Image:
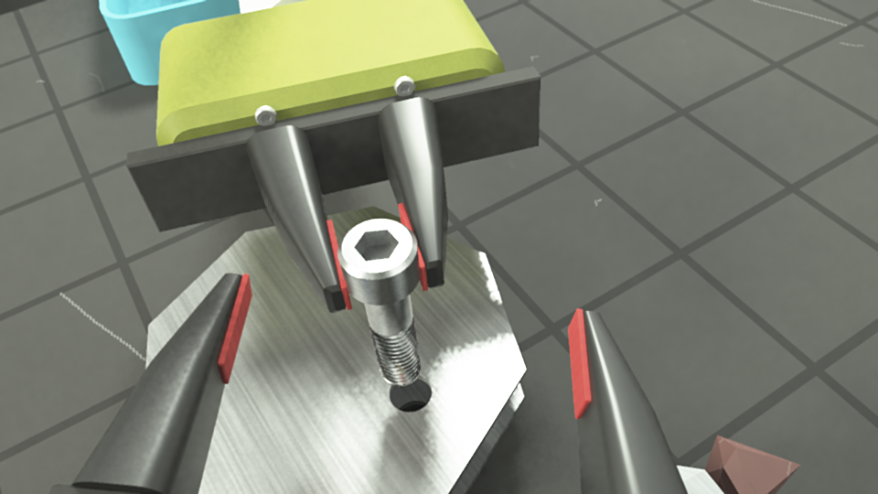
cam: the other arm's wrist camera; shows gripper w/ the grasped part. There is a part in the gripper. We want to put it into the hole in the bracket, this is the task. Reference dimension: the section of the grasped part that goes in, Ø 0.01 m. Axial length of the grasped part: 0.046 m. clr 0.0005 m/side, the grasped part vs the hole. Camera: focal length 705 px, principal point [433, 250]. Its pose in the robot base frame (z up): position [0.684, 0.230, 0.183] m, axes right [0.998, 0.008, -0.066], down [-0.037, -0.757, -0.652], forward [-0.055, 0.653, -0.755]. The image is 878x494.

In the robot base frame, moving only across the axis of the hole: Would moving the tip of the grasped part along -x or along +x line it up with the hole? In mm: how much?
1.3 mm +x
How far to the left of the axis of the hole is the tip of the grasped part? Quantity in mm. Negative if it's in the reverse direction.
1.3
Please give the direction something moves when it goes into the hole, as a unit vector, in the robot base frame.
[0.00, 0.00, -1.00]
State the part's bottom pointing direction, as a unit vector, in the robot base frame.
[0.00, 0.00, -1.00]
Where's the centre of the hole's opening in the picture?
[410, 392]
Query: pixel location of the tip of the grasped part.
[400, 369]
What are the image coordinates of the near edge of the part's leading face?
[403, 386]
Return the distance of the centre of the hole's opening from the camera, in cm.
18.2 cm
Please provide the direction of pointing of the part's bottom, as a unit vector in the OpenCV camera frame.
[0.07, 0.65, 0.76]
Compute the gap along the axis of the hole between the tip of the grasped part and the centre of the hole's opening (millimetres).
11.6
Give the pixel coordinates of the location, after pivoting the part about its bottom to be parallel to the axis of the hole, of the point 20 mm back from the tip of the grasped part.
[391, 321]
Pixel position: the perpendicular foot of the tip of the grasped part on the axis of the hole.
[406, 368]
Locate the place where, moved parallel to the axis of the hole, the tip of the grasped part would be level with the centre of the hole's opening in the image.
[405, 393]
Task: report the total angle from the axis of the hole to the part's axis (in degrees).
0
